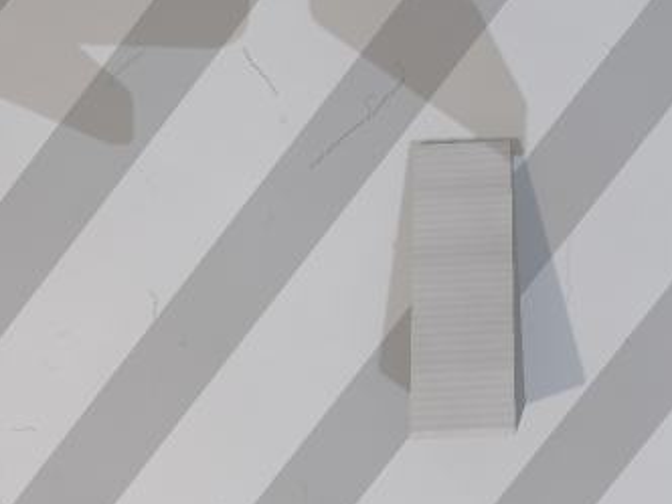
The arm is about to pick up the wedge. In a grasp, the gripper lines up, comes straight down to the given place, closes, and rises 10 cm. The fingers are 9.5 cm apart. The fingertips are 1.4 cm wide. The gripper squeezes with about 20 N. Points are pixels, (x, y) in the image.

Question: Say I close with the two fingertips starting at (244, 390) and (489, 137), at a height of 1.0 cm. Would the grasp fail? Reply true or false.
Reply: true
